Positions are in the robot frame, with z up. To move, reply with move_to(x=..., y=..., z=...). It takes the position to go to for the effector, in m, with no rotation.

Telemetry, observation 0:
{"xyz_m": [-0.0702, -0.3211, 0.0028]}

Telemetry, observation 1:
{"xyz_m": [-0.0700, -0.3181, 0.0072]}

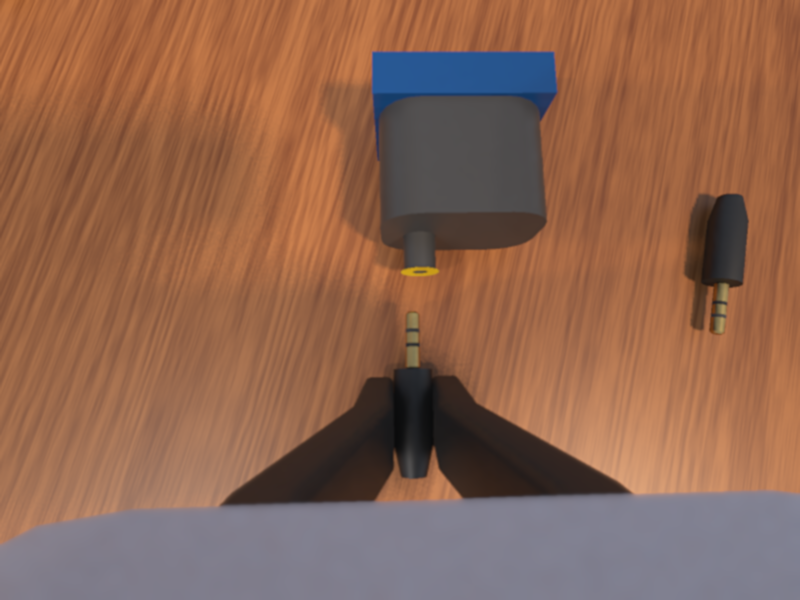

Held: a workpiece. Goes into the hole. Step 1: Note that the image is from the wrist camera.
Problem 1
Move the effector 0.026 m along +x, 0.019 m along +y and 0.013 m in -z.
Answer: move_to(x=-0.0440, y=-0.2991, z=-0.0058)

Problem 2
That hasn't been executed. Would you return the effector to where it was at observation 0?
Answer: move_to(x=-0.0702, y=-0.3211, z=0.0028)
